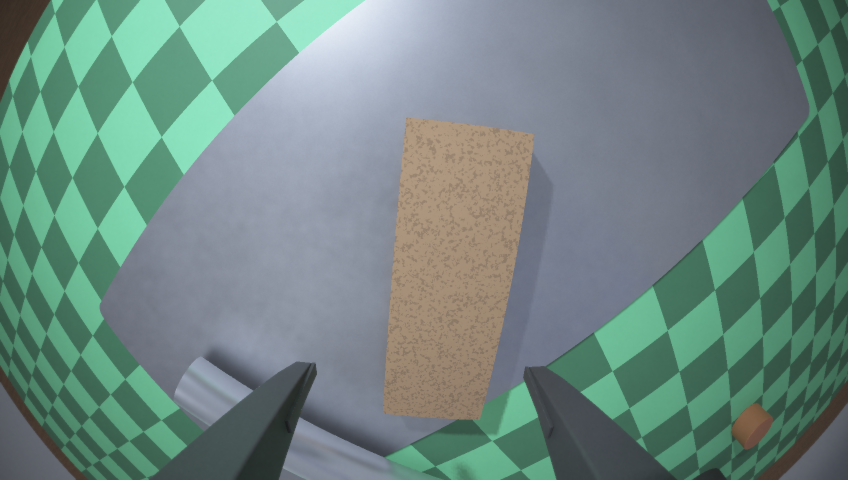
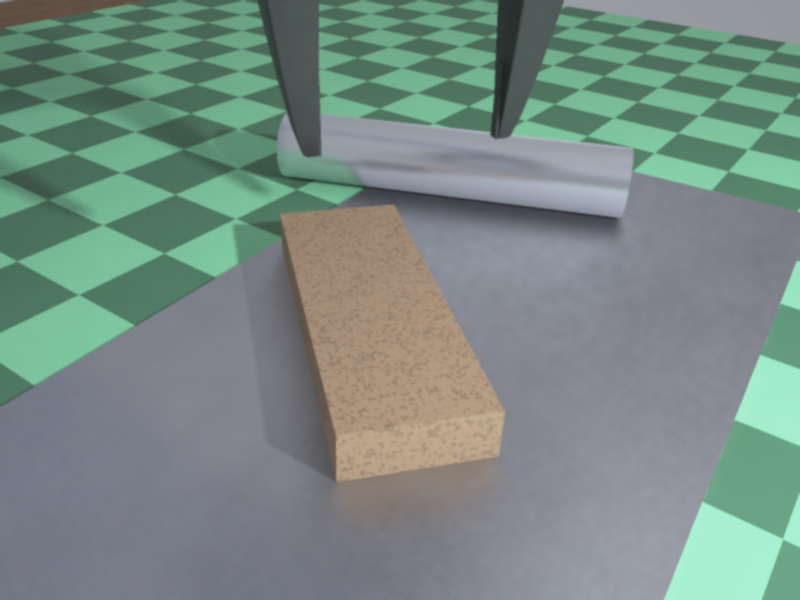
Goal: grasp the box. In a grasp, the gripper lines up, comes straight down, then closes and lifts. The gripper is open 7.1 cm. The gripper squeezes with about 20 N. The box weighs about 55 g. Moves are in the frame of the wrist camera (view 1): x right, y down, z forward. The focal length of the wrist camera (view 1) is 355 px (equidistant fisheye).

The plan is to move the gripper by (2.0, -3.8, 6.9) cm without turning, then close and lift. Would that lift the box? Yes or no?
Yes

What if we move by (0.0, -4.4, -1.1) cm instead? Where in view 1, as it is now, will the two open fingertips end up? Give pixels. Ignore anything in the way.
(300, 240) and (539, 245)

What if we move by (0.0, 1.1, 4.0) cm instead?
(343, 360) and (499, 362)

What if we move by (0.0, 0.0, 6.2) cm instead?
(351, 326) and (491, 328)
